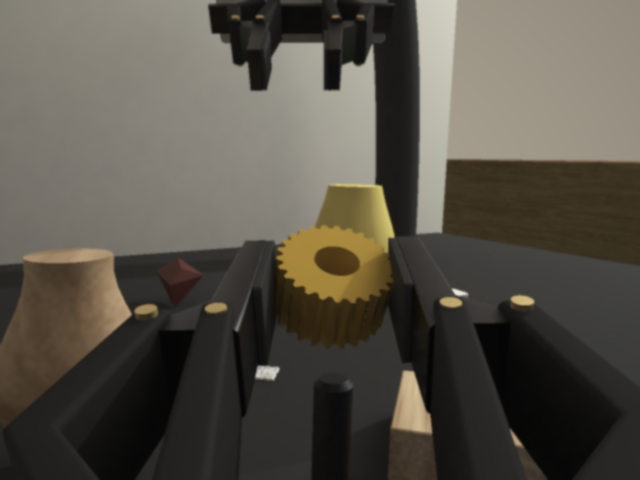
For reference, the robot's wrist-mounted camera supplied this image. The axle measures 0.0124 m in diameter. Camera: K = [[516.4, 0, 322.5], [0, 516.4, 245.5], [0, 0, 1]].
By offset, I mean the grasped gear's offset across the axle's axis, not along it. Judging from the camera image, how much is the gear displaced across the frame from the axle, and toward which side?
2.5 mm toward the left
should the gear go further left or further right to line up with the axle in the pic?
further right
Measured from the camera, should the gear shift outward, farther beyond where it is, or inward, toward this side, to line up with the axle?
Inward
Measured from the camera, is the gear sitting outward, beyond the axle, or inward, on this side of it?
Outward
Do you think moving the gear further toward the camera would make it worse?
No
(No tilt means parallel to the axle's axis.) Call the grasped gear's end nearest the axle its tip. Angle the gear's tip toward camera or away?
toward
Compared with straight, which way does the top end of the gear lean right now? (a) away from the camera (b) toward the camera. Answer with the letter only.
b
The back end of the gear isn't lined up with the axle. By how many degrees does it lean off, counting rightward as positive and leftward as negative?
+7°
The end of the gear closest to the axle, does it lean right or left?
It leans left.
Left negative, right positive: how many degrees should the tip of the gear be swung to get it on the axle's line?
7°
